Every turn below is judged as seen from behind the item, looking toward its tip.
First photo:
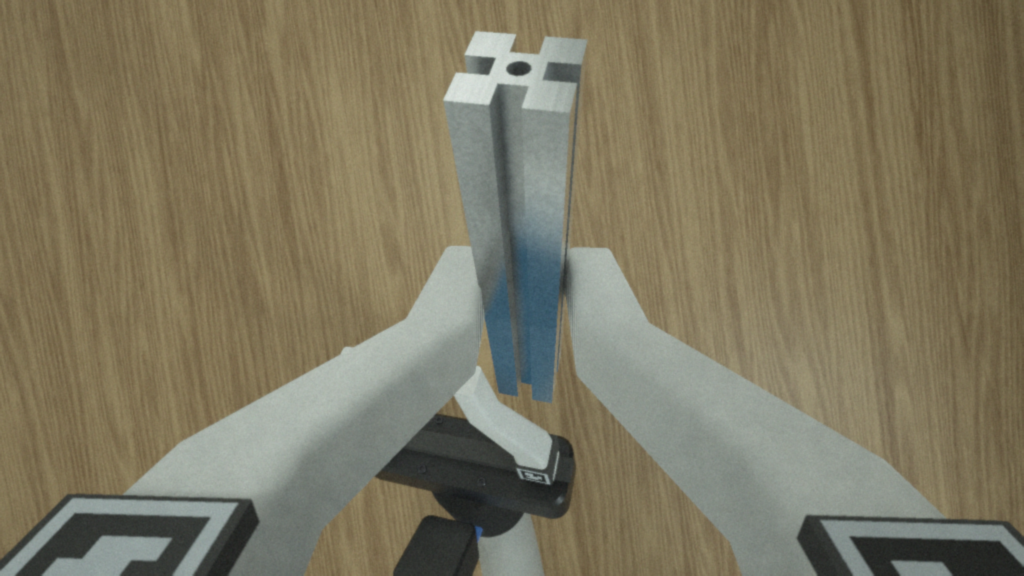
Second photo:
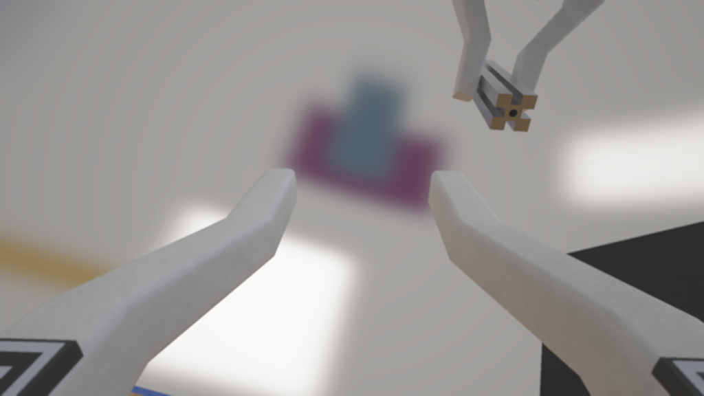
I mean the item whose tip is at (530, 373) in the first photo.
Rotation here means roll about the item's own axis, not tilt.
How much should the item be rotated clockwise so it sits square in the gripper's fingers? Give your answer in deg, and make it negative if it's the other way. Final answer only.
-11
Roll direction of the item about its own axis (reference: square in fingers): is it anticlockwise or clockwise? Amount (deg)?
clockwise, 11 degrees
